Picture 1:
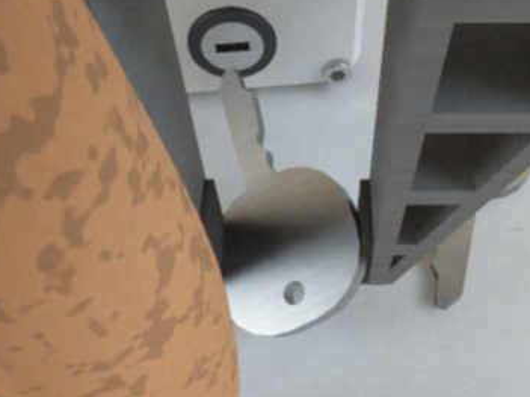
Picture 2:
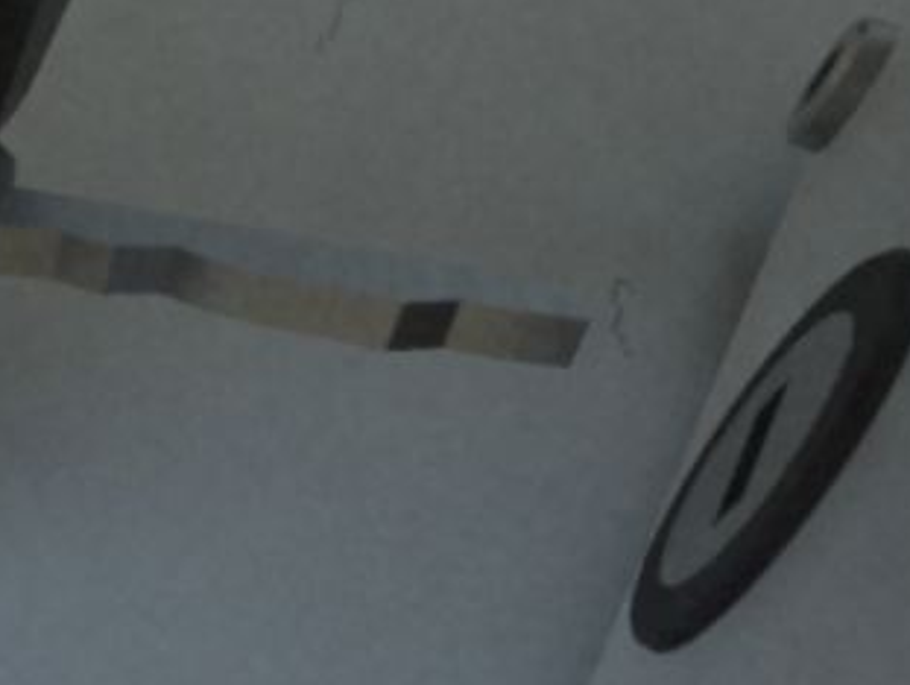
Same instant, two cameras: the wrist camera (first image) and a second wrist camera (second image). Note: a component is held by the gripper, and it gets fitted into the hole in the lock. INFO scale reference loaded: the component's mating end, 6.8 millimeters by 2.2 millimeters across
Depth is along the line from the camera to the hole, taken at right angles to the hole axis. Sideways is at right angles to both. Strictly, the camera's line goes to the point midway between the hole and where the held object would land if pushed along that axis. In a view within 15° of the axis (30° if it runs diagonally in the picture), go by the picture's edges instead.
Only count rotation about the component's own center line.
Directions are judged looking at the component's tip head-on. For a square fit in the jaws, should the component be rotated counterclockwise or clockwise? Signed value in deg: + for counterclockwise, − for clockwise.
+29
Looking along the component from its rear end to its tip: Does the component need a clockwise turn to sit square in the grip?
yes
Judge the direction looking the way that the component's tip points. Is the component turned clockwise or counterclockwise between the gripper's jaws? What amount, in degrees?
29° counterclockwise
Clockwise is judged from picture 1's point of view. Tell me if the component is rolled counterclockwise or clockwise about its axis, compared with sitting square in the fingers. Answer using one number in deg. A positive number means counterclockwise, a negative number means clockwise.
+29
